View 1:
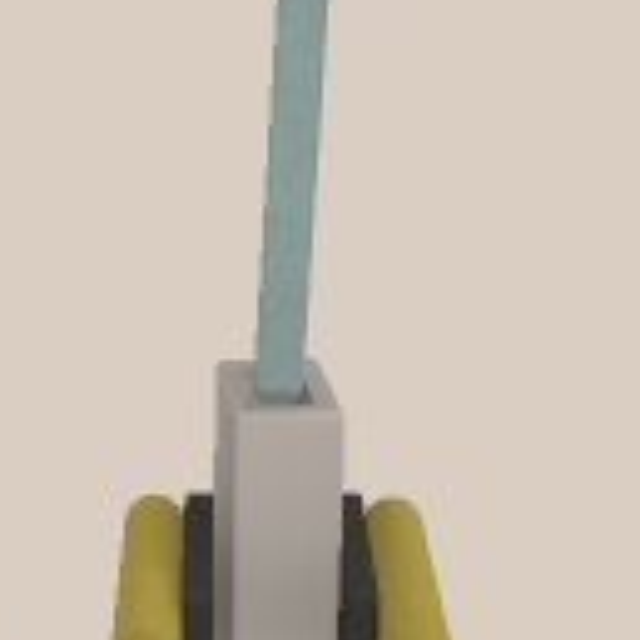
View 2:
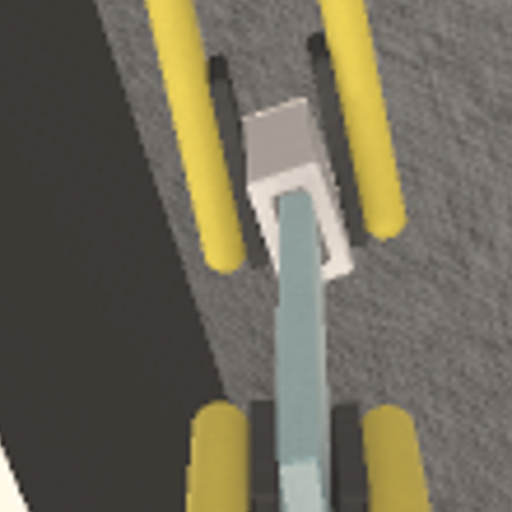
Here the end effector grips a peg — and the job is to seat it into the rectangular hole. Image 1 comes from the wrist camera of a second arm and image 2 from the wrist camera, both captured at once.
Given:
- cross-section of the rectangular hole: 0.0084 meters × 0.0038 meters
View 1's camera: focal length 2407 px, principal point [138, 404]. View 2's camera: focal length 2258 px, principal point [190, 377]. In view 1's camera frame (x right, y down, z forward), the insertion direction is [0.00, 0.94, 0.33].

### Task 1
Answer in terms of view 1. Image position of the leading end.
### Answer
[279, 380]
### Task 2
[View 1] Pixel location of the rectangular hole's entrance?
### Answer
[279, 385]
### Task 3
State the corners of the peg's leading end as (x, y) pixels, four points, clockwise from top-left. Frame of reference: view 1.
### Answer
[257, 362], [304, 366], [301, 398], [252, 394]
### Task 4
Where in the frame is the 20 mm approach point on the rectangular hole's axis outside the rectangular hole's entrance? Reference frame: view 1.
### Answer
[285, 96]
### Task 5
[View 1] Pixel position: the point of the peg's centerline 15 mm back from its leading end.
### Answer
[292, 164]
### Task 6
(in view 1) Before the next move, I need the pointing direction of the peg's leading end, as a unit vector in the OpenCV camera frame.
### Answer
[-0.04, 0.96, 0.29]
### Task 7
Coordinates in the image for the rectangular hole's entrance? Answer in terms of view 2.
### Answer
[300, 229]
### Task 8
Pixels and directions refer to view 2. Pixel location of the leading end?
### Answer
[300, 230]
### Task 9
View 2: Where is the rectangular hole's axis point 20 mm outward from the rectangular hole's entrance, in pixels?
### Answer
[308, 289]
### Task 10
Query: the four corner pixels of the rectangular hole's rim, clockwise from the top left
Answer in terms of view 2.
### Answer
[269, 196], [305, 184], [332, 261], [296, 273]
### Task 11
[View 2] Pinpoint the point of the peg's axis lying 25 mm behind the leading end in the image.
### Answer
[302, 319]
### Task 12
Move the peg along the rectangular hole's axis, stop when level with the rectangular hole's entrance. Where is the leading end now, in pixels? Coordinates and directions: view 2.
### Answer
[300, 229]
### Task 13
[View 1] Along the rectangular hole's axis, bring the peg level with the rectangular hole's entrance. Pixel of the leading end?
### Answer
[279, 385]
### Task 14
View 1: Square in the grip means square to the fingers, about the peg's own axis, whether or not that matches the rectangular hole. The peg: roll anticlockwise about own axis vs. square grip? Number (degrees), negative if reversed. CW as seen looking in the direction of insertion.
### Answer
9.4
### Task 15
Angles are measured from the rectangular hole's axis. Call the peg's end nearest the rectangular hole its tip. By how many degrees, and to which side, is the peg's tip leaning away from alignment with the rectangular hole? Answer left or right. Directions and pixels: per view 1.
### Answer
2.3 degrees, left
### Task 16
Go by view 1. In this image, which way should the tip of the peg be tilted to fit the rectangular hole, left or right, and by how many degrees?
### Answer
Right, 2.3 degrees
